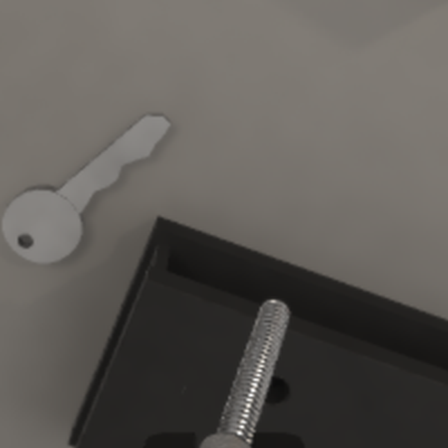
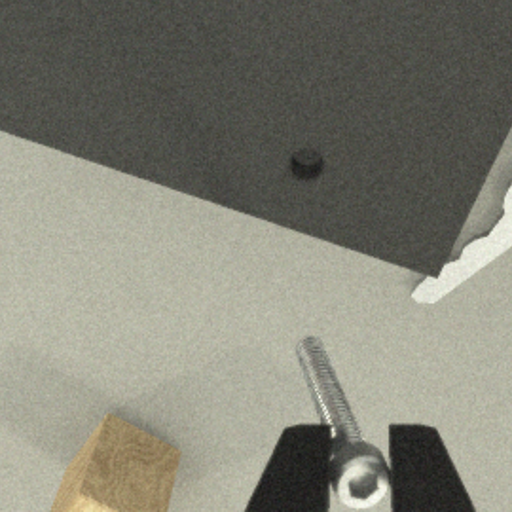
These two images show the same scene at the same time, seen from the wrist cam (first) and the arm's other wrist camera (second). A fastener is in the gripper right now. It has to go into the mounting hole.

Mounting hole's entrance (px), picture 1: [273, 391]
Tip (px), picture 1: [275, 311]
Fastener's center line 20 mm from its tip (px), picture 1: [252, 379]
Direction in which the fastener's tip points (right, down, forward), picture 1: [0.25, -0.37, 0.89]
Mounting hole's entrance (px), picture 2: [306, 165]
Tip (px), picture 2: [309, 348]
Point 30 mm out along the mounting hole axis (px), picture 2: [297, 242]
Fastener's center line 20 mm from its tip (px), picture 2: [331, 404]
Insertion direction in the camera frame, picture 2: [0.00, -0.34, 0.94]
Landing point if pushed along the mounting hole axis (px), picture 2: [313, 293]
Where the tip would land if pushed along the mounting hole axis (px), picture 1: [271, 266]
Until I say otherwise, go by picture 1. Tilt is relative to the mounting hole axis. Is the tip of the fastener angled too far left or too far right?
Too far right
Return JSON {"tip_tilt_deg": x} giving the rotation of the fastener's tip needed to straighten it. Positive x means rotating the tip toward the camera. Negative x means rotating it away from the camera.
{"tip_tilt_deg": -6}
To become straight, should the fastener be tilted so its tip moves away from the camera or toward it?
It should be tilted so its tip moves away from the camera.
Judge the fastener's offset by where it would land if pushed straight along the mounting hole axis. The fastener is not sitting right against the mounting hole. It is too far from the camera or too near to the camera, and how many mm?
Too near to the camera, by 31 mm.
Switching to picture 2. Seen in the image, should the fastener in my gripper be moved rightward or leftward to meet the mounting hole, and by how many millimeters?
Leftward, 4 mm
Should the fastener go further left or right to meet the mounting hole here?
left
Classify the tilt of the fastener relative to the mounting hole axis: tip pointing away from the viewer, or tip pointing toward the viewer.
Away
